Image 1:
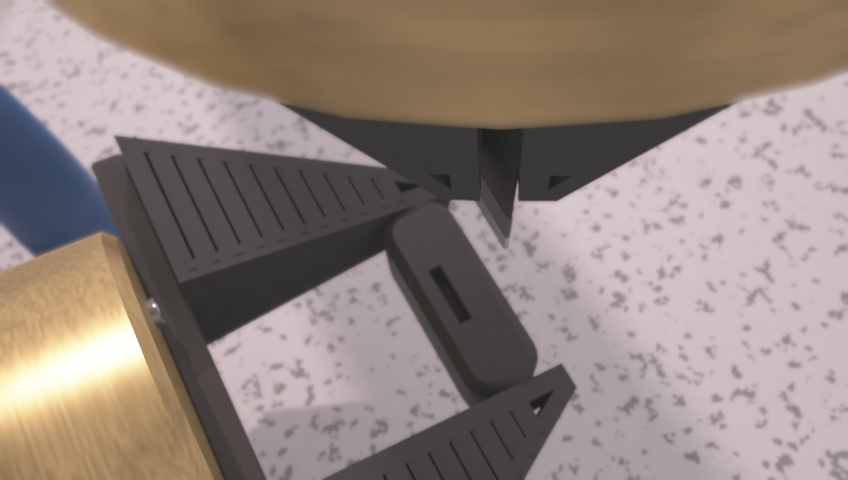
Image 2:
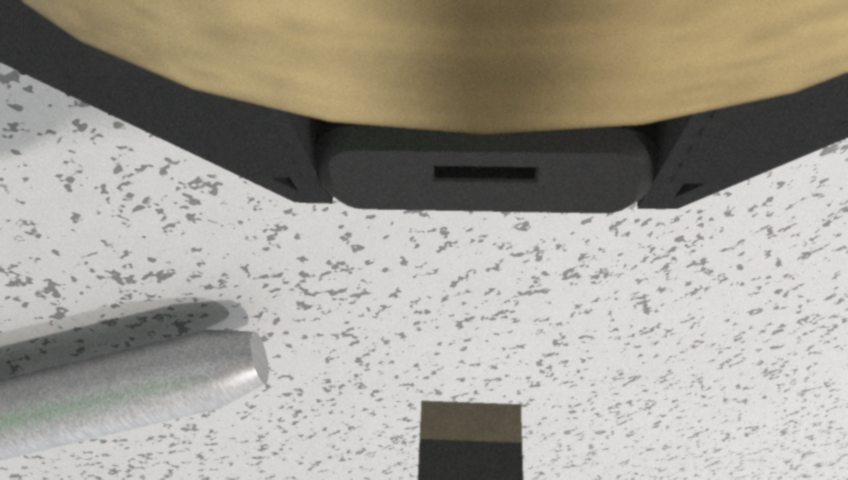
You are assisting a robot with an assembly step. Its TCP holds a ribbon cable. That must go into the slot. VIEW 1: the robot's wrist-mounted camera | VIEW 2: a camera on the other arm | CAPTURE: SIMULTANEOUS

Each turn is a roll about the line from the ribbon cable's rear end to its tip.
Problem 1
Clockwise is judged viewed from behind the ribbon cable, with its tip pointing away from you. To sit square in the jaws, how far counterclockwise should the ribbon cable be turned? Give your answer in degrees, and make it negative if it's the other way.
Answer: -30

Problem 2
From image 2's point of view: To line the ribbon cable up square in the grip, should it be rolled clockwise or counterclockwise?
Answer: clockwise
